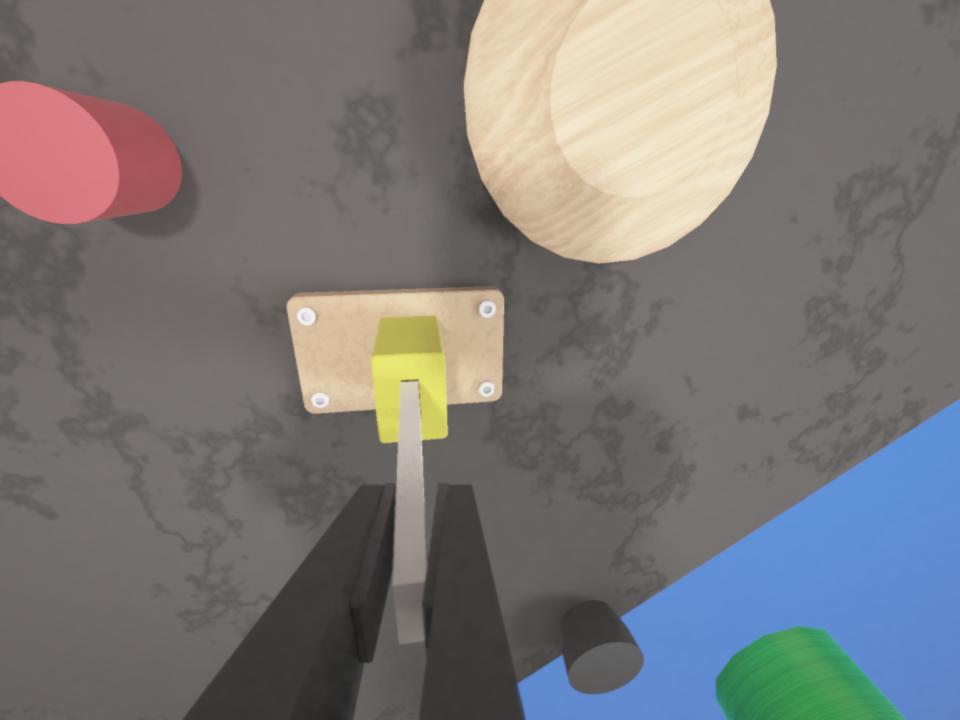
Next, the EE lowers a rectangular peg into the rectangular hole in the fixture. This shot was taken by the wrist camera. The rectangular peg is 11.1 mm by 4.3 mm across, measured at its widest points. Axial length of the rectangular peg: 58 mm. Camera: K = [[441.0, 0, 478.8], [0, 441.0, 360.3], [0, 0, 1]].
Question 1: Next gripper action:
It's lined up and straight, so guide it straight in.
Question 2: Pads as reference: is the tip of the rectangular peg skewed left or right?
Left
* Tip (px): (410, 401)
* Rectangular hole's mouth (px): (411, 399)
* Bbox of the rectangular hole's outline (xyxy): [400, 378, 421, 420]
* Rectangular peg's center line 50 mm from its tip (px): (412, 565)
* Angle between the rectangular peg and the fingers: 8 deg
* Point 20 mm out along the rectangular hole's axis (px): (411, 444)
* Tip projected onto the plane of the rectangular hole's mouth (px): (410, 399)
